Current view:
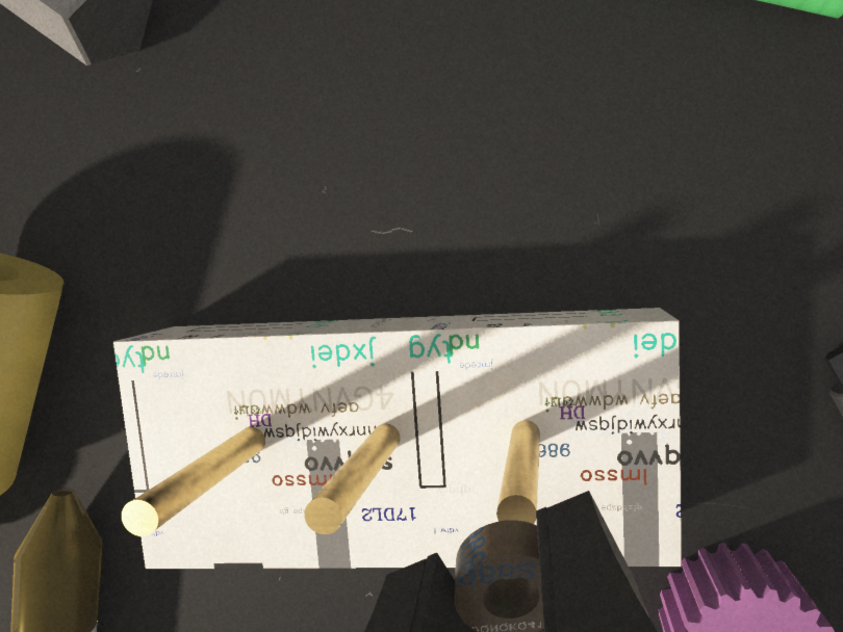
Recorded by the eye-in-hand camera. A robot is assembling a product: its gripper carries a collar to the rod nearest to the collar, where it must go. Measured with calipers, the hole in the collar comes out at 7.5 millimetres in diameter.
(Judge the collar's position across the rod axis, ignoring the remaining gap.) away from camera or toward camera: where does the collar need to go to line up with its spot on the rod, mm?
away from camera, 0.8 mm
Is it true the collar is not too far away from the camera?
Yes
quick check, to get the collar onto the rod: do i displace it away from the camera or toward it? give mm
away from the camera, 0.8 mm
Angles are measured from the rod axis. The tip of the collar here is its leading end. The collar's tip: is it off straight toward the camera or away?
Toward, by 14°.
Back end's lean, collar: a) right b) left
a
